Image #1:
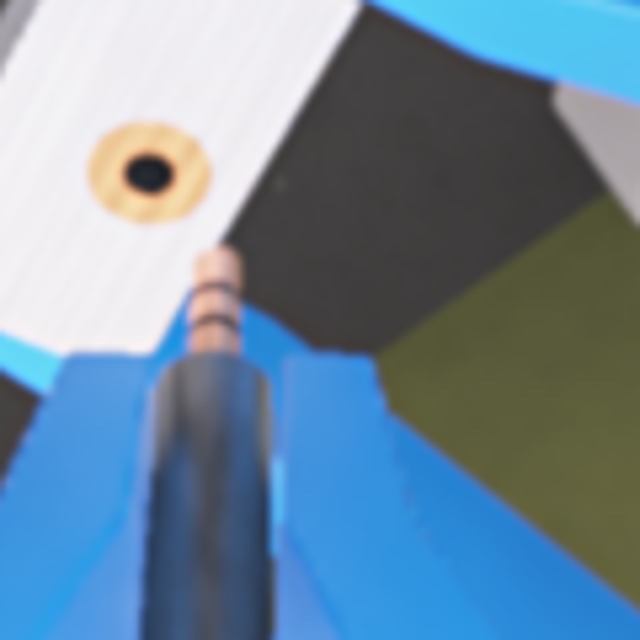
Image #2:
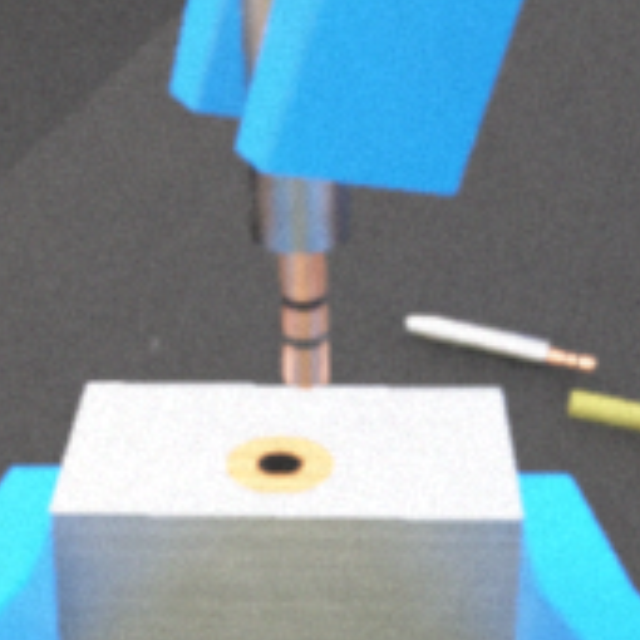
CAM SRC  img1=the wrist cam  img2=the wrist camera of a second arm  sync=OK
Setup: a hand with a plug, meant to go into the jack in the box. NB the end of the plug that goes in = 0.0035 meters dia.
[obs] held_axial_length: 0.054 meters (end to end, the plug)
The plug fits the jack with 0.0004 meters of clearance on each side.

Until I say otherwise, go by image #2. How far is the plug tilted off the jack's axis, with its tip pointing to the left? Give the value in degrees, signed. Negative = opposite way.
-2
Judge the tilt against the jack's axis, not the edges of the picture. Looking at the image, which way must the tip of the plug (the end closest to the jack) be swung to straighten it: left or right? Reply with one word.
left
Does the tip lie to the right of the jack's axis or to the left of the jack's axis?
right
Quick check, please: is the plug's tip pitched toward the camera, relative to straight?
No
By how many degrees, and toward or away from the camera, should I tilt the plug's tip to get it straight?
2 degrees, toward the camera.
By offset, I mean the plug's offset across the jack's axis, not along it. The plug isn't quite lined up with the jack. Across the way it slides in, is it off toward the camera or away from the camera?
toward
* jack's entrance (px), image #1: (149, 173)
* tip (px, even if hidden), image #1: (216, 261)
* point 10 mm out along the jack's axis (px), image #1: (140, 252)
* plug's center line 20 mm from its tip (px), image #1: (211, 460)
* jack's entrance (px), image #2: (279, 464)
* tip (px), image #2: (306, 383)
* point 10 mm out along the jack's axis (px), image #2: (279, 363)
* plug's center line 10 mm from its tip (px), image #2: (303, 275)
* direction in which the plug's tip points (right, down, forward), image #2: [0.03, 0.92, 0.39]
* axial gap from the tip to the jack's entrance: 11 mm
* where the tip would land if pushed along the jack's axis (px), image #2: (306, 496)
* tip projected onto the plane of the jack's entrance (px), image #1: (221, 174)
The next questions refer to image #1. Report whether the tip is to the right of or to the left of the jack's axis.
right
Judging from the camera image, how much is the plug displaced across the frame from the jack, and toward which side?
6 mm toward the right
